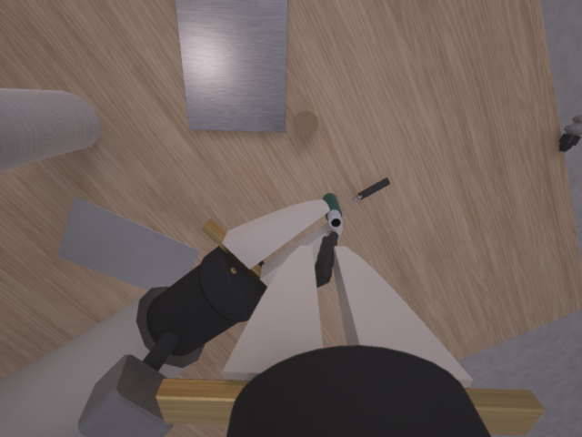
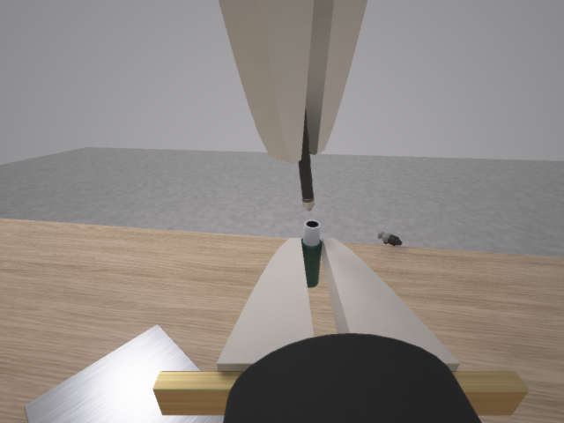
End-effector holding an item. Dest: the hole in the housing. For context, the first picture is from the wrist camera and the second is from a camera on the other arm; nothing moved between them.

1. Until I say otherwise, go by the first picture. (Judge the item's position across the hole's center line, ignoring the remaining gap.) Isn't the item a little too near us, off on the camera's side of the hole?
Yes
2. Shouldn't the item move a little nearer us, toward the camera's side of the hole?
No
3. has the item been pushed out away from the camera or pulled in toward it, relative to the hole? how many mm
pulled in toward the camera, 1 mm
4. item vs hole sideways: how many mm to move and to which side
4 mm, right
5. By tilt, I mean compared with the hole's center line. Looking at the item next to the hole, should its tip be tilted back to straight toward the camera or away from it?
Its tip should be tilted back toward the camera.
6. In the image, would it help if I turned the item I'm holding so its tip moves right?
No
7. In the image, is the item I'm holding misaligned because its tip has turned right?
Yes
